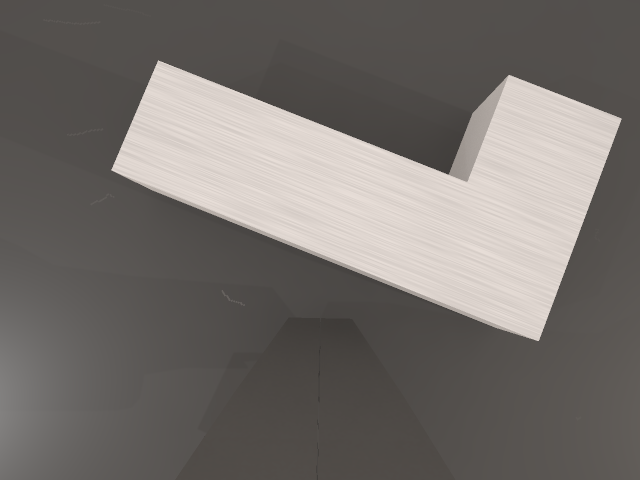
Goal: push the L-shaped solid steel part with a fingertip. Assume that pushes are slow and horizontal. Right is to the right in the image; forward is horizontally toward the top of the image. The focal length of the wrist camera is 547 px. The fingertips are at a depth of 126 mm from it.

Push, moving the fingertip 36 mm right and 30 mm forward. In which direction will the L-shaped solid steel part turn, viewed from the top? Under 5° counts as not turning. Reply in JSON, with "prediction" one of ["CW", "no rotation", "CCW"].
{"prediction": "CCW"}

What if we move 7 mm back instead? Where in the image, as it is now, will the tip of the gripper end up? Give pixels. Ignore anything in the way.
(319, 368)
